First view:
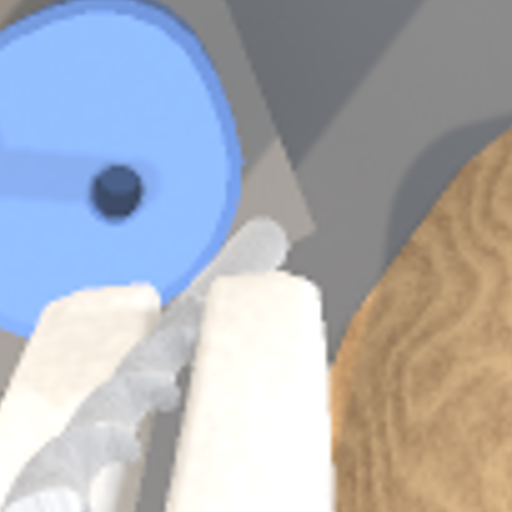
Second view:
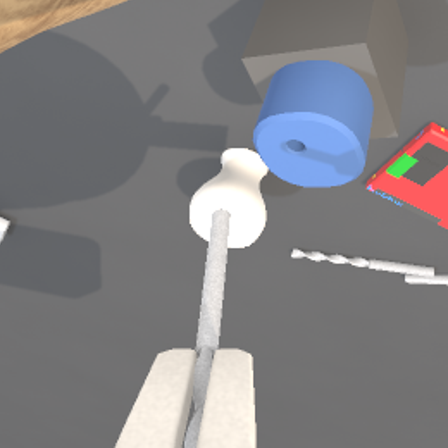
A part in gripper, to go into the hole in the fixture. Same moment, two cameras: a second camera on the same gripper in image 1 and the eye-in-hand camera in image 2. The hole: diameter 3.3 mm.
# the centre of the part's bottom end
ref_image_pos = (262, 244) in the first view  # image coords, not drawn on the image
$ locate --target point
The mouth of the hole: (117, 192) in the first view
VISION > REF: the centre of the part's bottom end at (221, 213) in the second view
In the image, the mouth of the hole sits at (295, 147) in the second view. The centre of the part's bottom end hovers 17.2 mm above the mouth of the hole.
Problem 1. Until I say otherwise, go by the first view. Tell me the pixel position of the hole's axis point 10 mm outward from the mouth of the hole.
(113, 215)
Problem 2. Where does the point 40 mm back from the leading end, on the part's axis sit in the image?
(103, 438)
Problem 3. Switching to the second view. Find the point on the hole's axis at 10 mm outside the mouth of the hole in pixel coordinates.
(283, 191)
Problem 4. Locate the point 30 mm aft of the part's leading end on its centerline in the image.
(199, 416)
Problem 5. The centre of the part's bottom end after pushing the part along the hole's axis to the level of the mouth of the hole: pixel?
(248, 134)
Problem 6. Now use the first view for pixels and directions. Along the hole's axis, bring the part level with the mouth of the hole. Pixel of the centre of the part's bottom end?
(250, 202)
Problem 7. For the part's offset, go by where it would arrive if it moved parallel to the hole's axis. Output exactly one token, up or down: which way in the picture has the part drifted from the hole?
down
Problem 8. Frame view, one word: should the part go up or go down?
up
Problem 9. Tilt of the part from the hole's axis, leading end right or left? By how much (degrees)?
Right, 12°
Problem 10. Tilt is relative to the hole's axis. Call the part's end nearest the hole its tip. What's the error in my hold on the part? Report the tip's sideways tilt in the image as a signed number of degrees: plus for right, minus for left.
12°
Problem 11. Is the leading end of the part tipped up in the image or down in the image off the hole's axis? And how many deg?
Up, 1°
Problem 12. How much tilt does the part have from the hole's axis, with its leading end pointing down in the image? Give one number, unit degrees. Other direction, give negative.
-1
